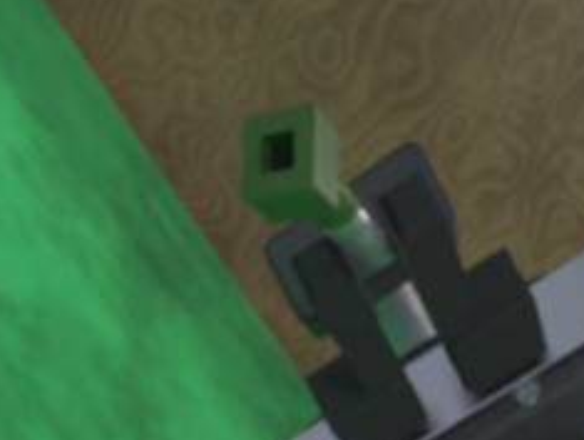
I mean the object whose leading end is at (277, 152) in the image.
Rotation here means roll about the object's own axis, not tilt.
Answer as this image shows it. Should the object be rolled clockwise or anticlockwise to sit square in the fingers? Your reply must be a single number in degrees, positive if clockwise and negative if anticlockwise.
-29
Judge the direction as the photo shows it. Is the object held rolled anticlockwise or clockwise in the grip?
Clockwise
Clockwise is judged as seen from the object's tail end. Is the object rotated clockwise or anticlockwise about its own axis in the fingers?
Anticlockwise
